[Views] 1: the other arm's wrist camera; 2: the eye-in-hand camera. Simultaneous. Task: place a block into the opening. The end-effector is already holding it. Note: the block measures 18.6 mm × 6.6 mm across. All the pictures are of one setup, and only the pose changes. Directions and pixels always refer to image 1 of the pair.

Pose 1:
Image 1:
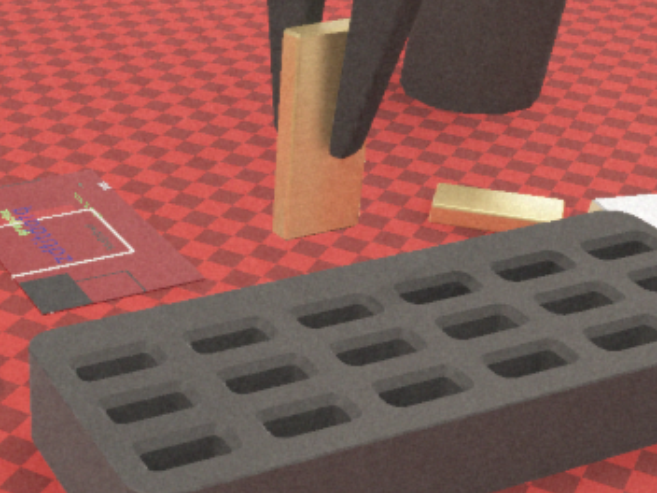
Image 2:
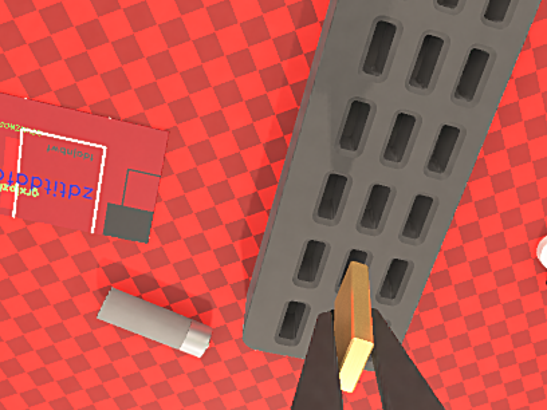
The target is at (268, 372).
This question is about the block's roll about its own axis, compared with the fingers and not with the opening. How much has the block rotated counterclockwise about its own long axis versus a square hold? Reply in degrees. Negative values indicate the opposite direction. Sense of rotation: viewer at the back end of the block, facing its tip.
-22
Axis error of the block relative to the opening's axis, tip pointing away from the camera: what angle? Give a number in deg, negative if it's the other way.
-4
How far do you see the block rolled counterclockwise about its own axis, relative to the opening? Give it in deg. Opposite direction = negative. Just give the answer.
-2

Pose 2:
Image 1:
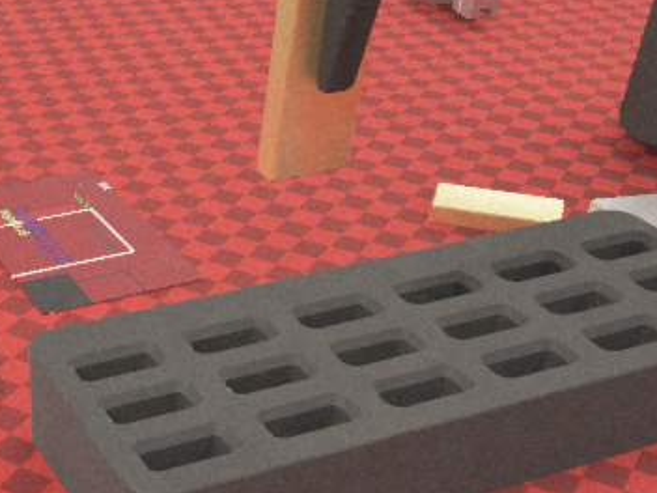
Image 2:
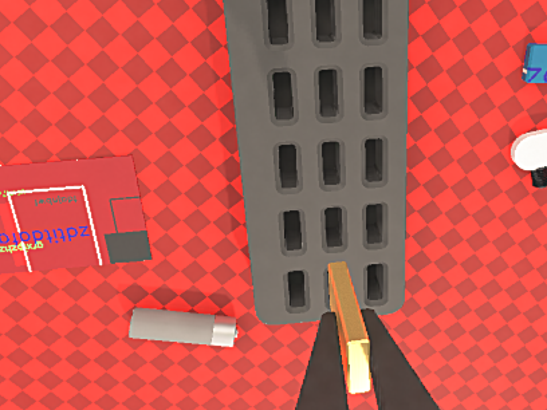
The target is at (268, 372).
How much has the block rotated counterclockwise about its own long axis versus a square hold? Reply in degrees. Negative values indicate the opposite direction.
0
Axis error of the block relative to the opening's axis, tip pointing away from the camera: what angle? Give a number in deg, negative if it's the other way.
2
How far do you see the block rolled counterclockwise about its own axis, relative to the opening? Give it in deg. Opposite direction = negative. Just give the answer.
1

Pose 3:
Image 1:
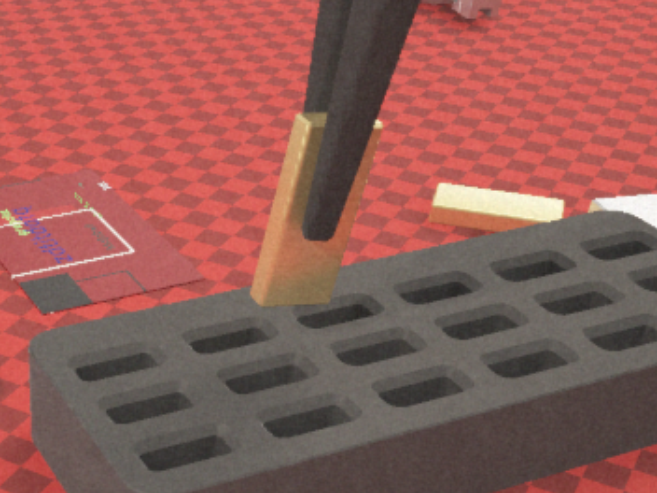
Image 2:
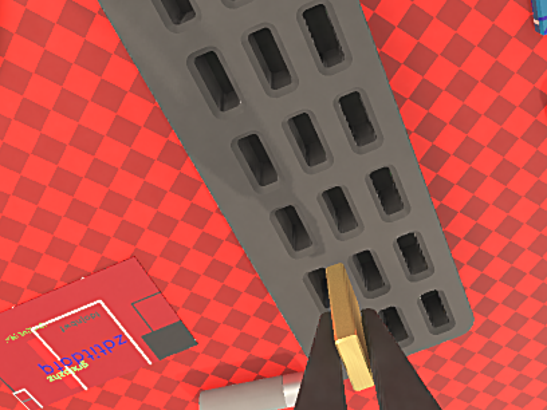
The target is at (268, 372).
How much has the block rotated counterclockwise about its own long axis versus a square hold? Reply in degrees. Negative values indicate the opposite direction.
16
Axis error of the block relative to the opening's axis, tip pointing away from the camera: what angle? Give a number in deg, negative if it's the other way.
-4
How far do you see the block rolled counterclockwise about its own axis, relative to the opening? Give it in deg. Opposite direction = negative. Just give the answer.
-4

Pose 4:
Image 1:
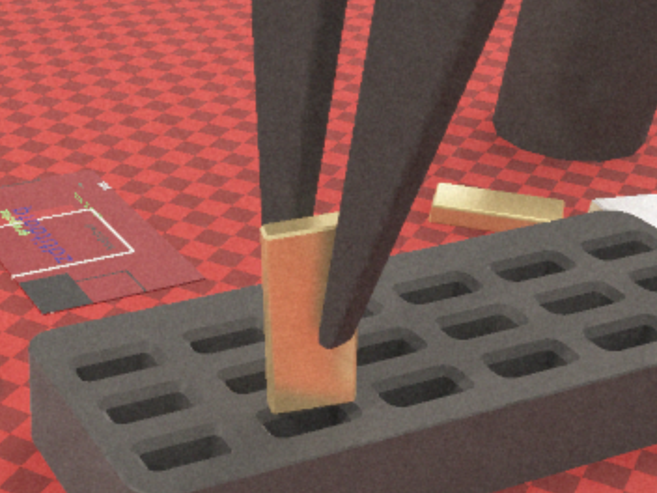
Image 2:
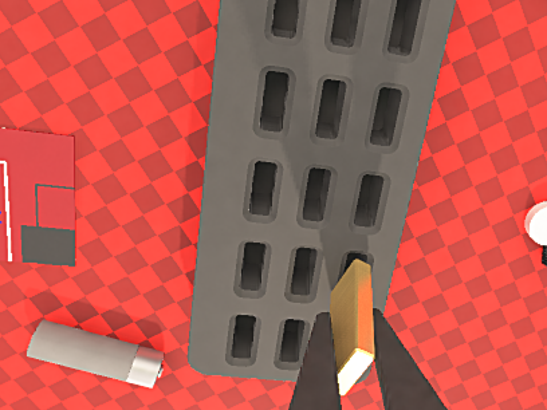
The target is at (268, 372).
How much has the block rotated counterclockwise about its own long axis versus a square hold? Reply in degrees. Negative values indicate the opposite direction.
-31
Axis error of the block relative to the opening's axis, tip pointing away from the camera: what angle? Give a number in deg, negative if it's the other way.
0
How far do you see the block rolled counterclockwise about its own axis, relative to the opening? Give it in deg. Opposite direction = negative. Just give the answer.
-19
